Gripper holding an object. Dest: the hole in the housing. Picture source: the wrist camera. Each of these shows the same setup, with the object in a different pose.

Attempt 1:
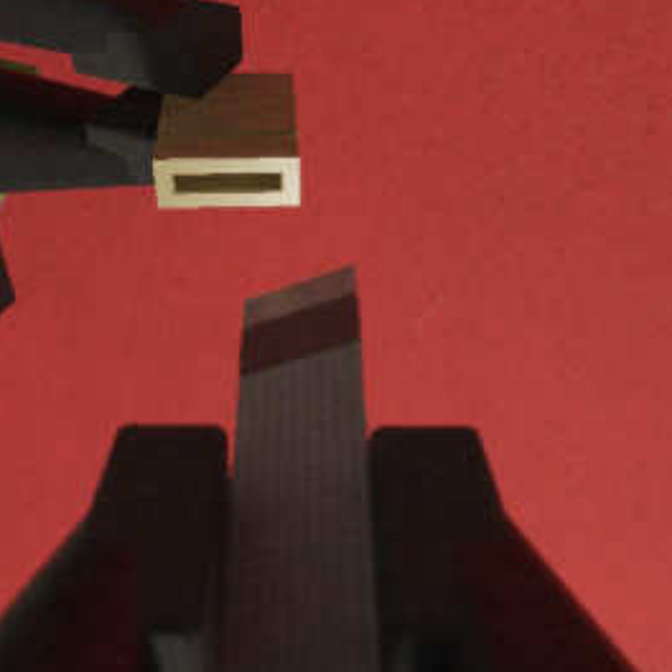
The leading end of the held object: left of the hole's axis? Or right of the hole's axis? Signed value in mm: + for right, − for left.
7.8
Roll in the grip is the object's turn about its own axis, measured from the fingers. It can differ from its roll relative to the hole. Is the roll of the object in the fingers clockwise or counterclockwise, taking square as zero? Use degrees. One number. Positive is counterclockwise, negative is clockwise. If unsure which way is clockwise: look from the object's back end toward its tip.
25
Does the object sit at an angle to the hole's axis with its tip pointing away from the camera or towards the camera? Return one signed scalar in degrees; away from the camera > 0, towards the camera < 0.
-2
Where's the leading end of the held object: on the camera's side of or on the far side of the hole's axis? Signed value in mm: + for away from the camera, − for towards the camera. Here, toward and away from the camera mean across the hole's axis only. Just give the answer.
-2.9
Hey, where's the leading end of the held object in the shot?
(299, 286)
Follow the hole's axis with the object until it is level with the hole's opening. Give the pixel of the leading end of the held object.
(291, 163)
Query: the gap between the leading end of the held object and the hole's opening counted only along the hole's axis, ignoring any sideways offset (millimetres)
22.9 mm

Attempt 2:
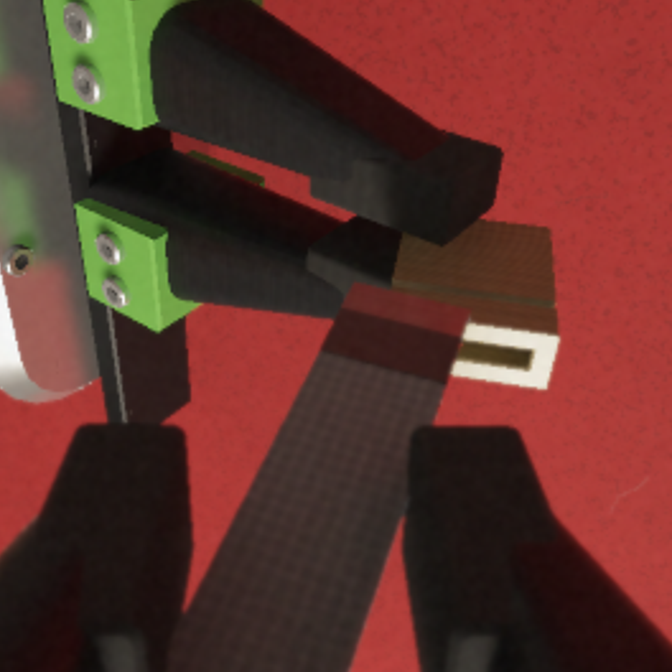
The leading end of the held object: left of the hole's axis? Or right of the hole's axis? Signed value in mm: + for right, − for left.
-6.1
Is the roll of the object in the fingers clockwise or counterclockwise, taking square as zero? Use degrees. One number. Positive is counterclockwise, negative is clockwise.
1
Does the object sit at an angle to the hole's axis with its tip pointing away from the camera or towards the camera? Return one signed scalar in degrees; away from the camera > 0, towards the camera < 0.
-8
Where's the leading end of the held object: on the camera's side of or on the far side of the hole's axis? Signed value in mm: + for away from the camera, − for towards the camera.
-6.7
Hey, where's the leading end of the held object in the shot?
(411, 299)
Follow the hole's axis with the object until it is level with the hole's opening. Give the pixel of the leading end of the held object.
(412, 290)
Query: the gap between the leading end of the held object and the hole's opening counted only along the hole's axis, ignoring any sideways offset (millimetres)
1.7 mm

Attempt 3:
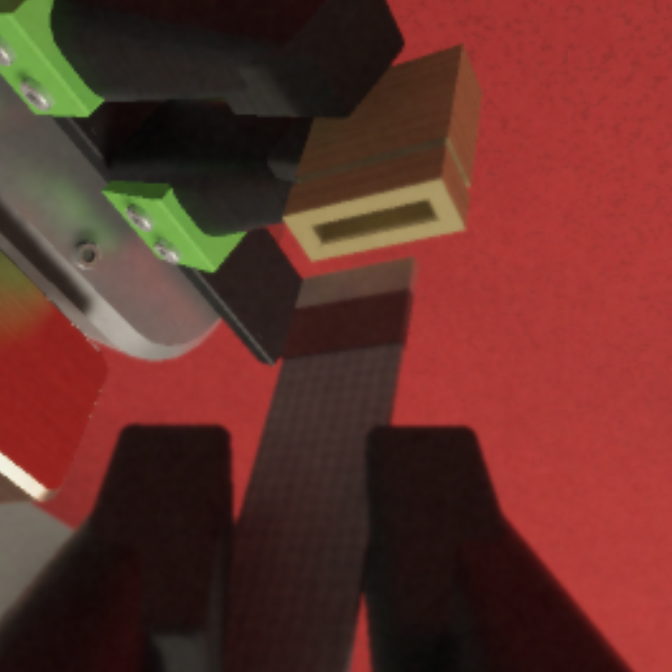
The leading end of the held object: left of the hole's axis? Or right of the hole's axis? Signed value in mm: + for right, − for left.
-0.1
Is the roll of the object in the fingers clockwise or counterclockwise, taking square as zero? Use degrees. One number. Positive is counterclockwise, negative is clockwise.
29
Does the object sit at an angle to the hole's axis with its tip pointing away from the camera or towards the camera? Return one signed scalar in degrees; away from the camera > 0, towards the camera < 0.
0
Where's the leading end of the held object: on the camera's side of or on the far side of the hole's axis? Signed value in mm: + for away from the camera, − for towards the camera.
0.0
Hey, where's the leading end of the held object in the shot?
(359, 271)
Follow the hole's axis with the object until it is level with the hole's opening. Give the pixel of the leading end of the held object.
(370, 223)
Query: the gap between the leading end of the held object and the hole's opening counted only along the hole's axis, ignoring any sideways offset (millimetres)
6.6 mm

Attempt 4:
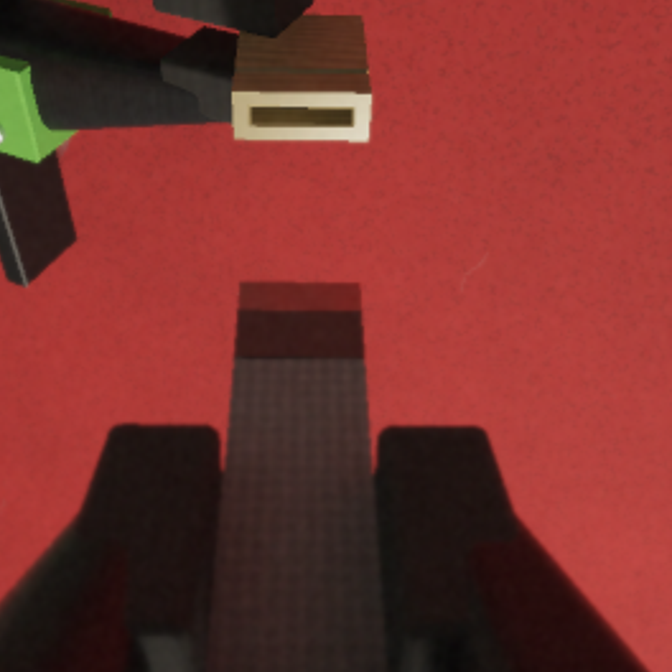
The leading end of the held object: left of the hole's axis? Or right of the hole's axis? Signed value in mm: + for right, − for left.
0.0
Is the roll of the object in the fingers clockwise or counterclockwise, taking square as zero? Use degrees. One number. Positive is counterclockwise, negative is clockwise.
0
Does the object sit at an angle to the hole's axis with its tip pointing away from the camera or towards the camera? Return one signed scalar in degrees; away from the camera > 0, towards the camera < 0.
0
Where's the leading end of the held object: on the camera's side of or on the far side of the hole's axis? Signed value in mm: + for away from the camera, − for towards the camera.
0.0
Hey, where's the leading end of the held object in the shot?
(300, 286)
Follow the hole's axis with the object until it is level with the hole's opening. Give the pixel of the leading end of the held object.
(301, 116)
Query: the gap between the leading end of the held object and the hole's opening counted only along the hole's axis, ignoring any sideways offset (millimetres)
32.0 mm

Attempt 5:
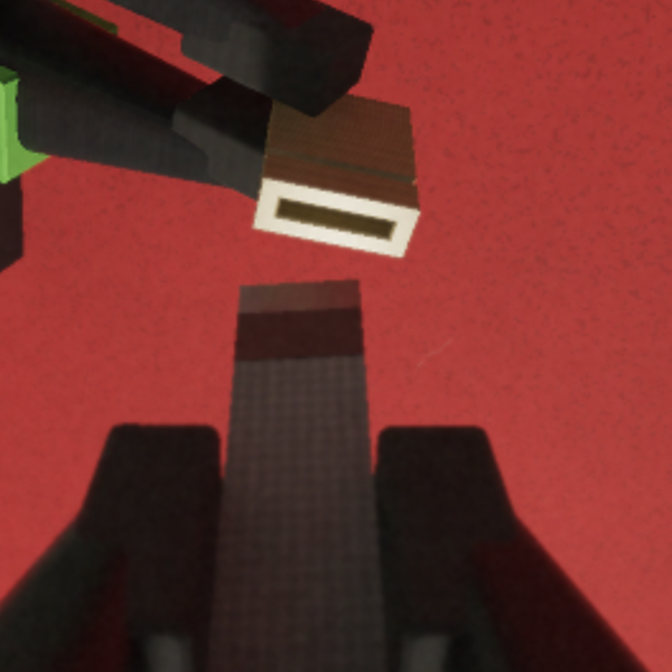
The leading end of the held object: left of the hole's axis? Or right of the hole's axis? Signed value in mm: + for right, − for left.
-3.4
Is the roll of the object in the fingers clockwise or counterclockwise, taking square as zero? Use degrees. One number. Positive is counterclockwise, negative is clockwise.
5
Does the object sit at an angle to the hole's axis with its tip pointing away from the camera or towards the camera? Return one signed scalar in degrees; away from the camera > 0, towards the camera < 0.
-1
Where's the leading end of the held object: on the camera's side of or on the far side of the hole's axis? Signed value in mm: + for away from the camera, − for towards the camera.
-1.1
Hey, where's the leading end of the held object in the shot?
(300, 286)
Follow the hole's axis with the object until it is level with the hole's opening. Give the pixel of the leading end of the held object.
(305, 209)
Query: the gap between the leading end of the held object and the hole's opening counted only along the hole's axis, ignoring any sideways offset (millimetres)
12.7 mm

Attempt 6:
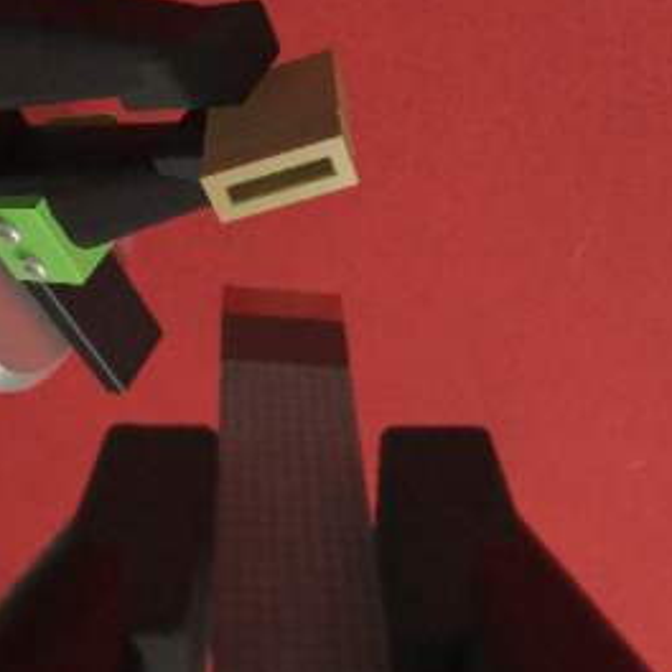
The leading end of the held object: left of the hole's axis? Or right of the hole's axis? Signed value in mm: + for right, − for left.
0.1
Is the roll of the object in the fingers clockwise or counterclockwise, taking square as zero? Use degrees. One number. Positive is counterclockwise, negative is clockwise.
-8
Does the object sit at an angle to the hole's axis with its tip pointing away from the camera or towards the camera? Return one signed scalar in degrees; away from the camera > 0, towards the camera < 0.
1
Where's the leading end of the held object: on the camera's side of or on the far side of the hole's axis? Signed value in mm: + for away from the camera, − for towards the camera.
-0.1
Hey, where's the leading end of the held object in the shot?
(281, 294)
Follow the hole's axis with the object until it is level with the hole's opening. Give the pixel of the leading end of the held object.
(280, 180)
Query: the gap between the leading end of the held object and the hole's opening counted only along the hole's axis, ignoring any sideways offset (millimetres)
20.1 mm

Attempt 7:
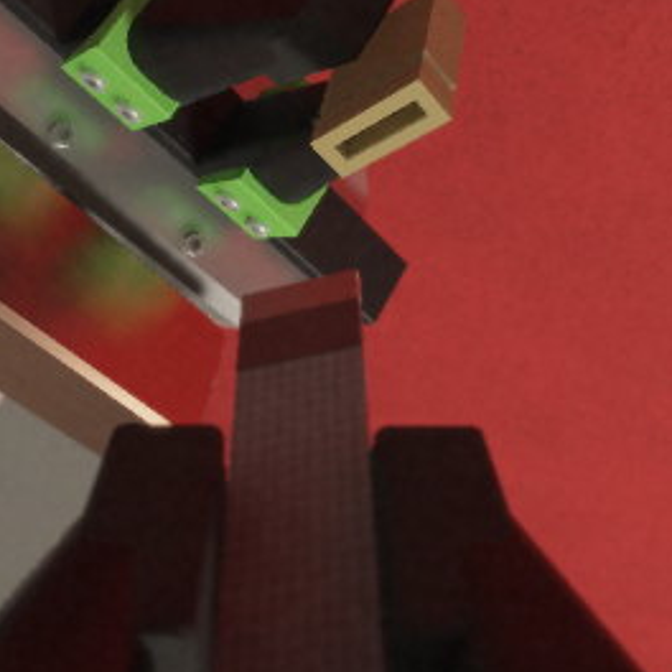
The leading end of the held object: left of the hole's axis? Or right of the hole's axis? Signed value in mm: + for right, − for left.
-4.2
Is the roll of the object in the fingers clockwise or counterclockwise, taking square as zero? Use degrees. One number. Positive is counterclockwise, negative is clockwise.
18
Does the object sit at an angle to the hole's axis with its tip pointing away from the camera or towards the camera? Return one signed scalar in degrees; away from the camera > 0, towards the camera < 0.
9
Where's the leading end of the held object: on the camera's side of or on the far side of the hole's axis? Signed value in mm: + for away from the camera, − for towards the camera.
-3.4
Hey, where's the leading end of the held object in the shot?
(299, 286)
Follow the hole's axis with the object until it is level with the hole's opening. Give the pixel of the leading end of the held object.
(350, 102)
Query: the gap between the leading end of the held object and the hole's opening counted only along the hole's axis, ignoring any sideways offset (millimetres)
30.0 mm

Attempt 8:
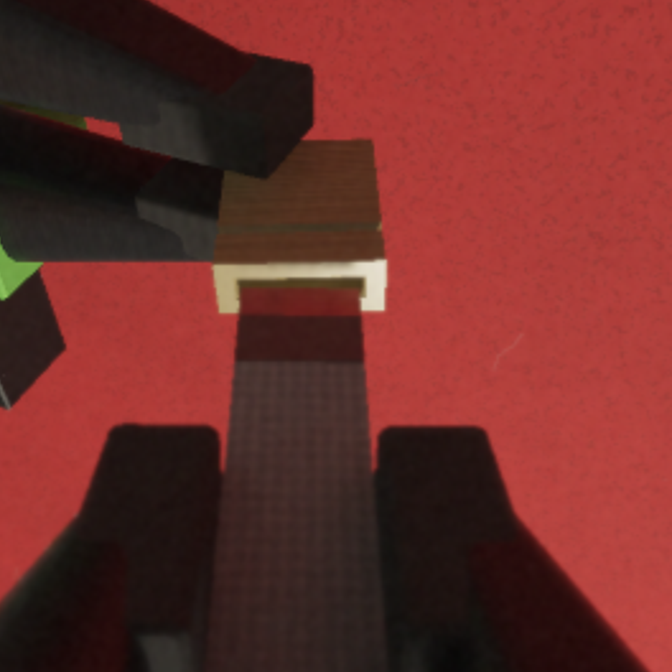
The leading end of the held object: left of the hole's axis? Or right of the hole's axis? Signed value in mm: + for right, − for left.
0.0
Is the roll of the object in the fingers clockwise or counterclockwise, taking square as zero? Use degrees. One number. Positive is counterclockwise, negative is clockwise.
0
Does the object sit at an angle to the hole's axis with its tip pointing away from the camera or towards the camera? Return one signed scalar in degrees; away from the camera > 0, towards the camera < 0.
2
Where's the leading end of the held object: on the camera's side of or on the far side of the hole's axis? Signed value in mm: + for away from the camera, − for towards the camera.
-1.7
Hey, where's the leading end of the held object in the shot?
(300, 292)
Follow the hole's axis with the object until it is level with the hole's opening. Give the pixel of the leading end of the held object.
(300, 276)
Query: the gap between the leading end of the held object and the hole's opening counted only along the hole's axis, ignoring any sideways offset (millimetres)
2.5 mm
